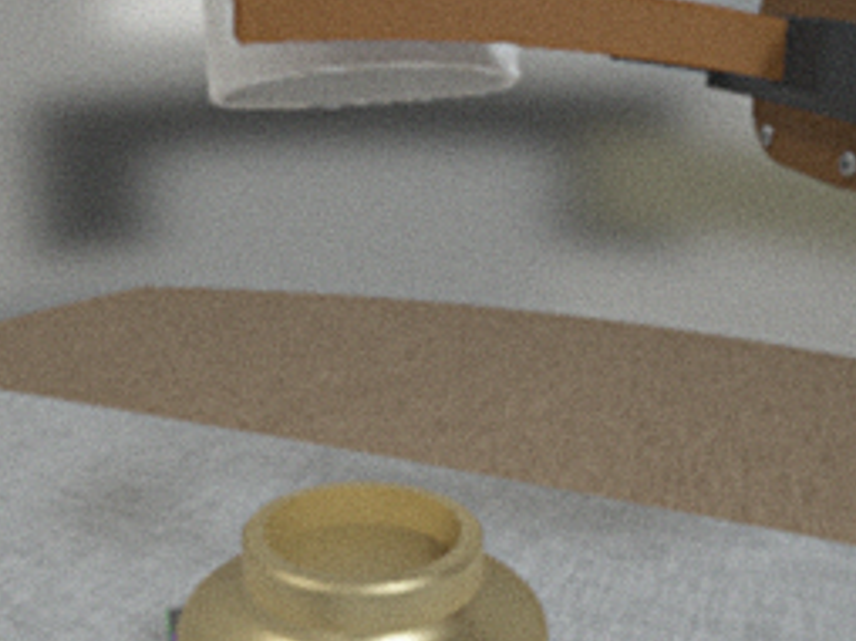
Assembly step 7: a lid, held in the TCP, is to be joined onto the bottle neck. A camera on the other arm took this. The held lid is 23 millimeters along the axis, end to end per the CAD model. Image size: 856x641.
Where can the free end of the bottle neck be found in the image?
(362, 526)

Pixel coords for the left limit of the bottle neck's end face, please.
(246, 526)

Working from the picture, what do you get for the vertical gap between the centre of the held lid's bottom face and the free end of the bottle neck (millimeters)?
89.9 mm

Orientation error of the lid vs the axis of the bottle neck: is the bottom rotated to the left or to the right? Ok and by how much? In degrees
Right, 3 degrees

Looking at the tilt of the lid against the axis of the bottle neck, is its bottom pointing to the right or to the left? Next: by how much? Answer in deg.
Right, 3 degrees

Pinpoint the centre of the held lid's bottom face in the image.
(364, 88)

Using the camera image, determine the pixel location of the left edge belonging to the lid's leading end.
(213, 103)

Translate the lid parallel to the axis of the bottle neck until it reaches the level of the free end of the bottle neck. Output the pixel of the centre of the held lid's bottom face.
(368, 526)

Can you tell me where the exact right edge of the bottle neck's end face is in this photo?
(478, 525)

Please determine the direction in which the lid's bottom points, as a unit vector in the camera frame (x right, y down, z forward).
[0.08, 0.92, 0.38]

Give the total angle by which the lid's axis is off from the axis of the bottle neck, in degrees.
3 degrees
